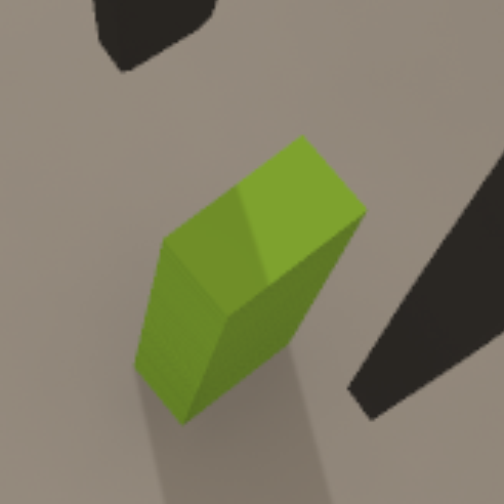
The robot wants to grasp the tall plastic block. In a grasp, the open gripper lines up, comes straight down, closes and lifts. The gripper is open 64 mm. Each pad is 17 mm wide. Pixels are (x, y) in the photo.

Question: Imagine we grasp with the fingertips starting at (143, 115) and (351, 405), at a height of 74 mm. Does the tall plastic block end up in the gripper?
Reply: Yes
